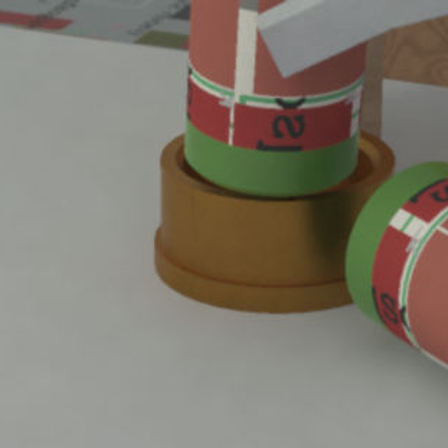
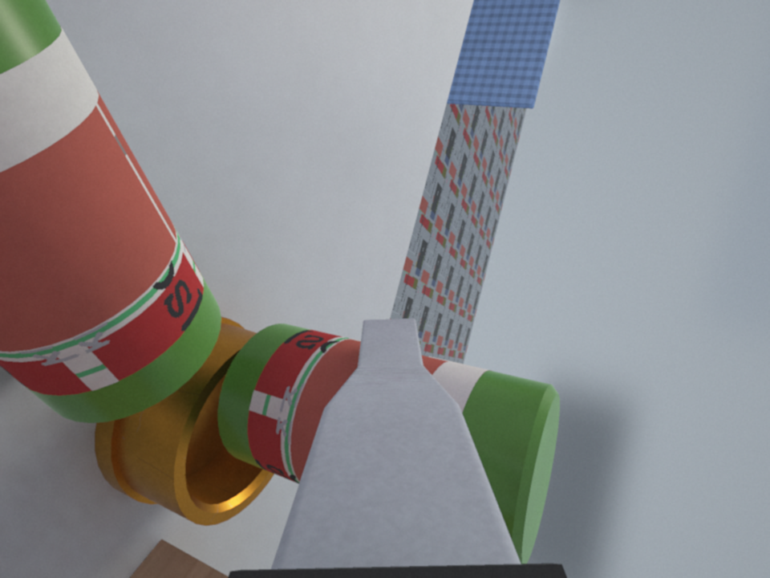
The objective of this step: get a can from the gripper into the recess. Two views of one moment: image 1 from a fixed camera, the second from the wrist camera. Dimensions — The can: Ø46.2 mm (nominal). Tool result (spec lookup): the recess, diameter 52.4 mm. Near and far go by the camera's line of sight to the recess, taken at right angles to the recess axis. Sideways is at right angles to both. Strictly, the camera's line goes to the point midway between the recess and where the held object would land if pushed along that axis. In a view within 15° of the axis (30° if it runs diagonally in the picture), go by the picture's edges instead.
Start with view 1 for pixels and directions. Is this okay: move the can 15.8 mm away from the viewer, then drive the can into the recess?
No. Tilt the can's rear end 3° to the left and 4° away from the viewer, pivoting on its leading end. Then make that move, and push it straight in.
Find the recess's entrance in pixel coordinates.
[277, 157]
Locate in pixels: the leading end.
[270, 161]
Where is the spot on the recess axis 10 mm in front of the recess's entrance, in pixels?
[278, 123]
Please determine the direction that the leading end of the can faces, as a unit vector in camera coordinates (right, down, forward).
[-0.05, 0.86, 0.51]
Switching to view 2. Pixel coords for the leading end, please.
[266, 389]
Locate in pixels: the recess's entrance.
[249, 429]
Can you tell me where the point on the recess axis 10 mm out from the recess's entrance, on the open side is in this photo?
[272, 438]
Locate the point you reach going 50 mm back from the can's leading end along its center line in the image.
[398, 431]
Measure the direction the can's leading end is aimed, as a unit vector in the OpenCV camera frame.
[-0.88, -0.15, 0.45]
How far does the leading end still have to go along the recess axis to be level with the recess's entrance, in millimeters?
4.8 mm
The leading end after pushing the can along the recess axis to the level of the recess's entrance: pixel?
[254, 385]
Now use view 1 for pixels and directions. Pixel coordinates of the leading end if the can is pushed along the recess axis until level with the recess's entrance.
[270, 178]
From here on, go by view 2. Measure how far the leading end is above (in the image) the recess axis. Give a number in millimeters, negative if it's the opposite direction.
13.9
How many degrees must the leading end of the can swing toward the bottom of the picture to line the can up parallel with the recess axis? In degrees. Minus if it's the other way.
-1
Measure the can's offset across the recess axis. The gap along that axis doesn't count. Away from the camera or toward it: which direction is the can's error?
Toward the camera.
